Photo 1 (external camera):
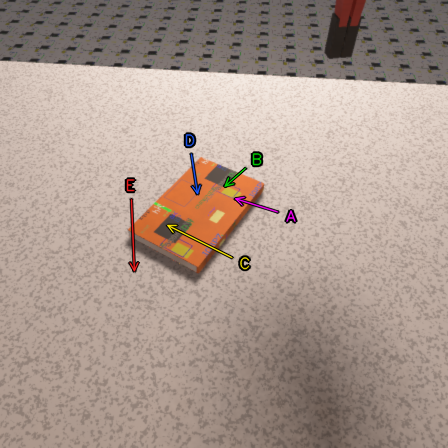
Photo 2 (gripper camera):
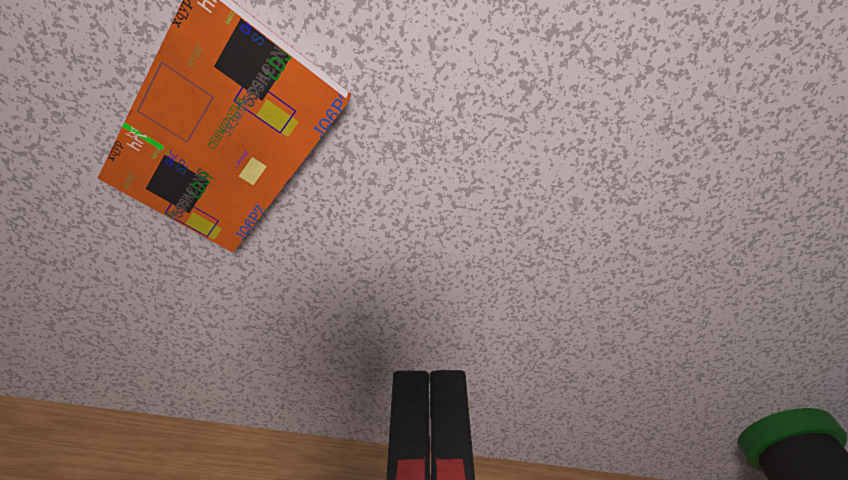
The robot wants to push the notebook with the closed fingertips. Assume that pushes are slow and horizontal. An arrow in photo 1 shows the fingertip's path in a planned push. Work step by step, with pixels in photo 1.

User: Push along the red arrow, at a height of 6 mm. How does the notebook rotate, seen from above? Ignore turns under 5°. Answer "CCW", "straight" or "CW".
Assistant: Center of mass: (199, 208)
Path: (131, 199) to (134, 270)
Looking along the push, its line passes 73 mm right of the center of mass.
Pushing on the right turns it counterclockwise.
Answer: CCW
